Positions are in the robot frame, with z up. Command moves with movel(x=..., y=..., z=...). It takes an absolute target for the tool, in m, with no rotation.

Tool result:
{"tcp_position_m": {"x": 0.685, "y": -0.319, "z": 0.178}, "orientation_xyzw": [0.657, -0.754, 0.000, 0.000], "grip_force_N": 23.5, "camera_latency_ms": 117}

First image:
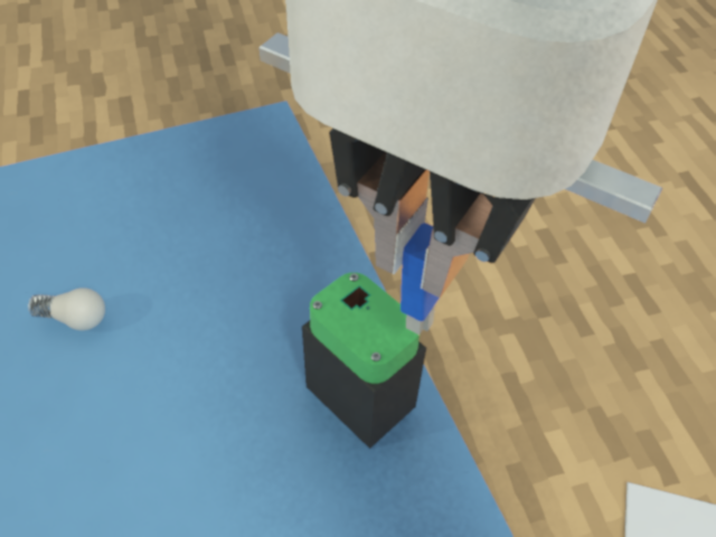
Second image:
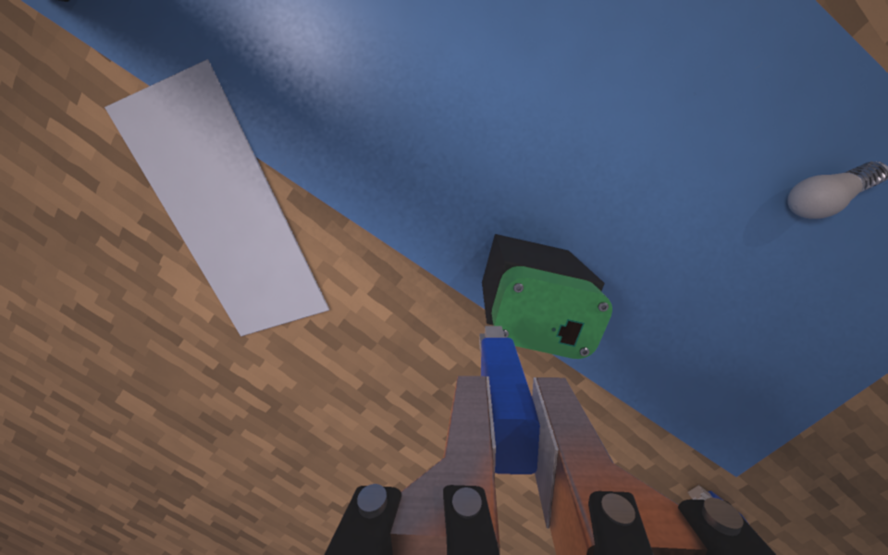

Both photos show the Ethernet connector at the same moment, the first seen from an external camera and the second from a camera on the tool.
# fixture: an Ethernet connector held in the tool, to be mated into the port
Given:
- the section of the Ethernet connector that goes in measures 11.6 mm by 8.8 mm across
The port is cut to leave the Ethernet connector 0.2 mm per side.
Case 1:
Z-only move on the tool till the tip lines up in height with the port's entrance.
movel(x=0.685, y=-0.319, z=0.155)
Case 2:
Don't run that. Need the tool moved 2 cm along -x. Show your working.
Now at {"x": 0.685, "y": -0.319, "z": 0.178}
Move by {"x": -0.020, "y": 0.000, "z": 0.000}
x: 0.685 - 0.020 = 0.665
y: -0.319 + 0.000 = -0.319
z: 0.178 + 0.000 = 0.178
Answer: movel(x=0.665, y=-0.319, z=0.178)
